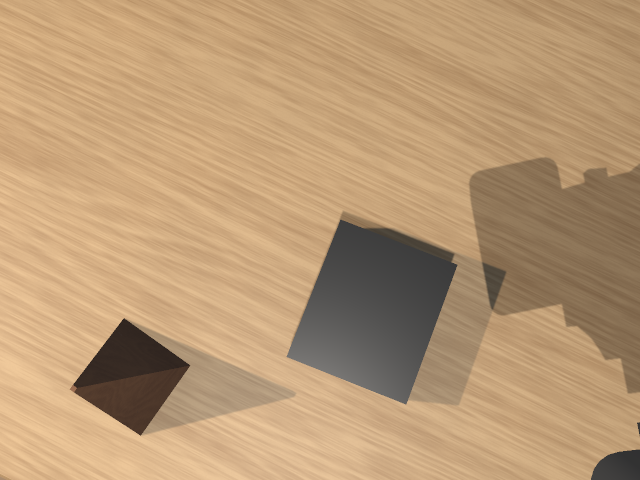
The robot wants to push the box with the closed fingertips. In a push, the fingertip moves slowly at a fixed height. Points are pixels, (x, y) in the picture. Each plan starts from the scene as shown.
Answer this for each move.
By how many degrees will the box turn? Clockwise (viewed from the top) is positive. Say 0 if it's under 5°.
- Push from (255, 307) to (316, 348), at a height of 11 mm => -25
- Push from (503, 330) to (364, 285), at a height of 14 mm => -37
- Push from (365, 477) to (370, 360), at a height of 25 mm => 0
